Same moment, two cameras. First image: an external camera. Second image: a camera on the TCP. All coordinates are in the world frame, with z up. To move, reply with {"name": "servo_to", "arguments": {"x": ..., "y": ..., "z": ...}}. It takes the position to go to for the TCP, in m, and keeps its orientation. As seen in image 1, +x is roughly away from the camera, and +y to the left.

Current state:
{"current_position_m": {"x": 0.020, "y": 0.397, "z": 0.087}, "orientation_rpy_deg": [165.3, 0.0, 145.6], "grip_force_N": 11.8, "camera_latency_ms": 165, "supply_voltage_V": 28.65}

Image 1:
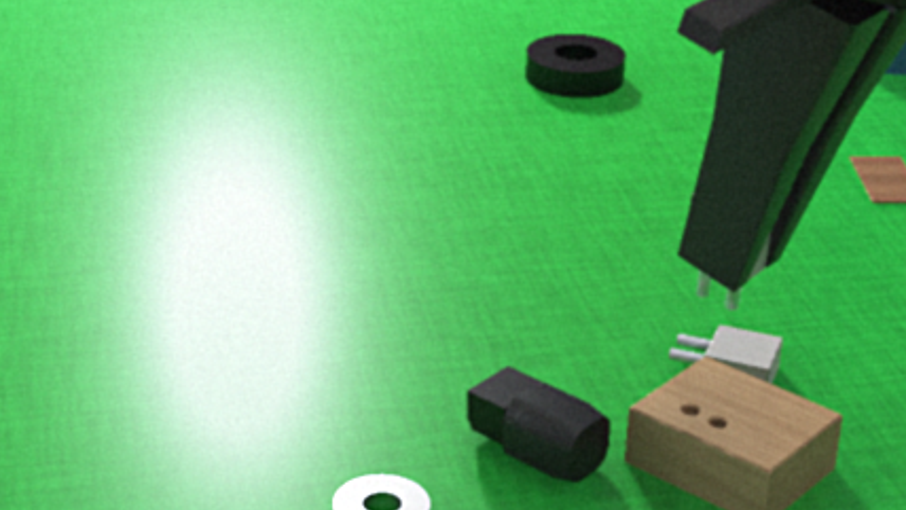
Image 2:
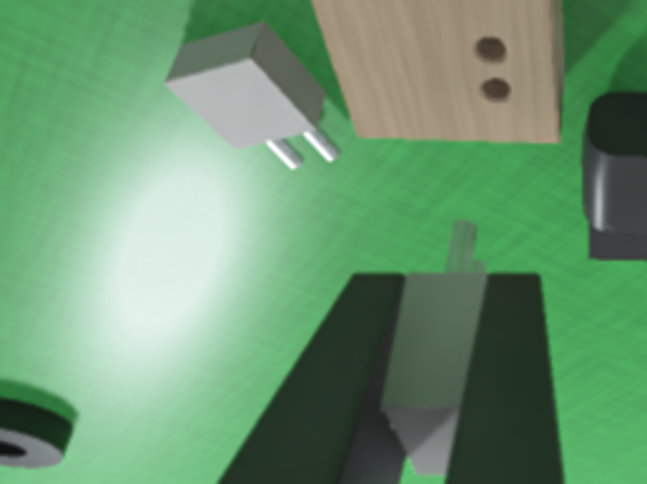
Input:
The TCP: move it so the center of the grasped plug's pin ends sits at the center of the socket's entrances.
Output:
{"name": "servo_to", "arguments": {"x": 0.020, "y": 0.397, "z": 0.055}}

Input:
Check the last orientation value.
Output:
[165.3, 0.0, 145.6]
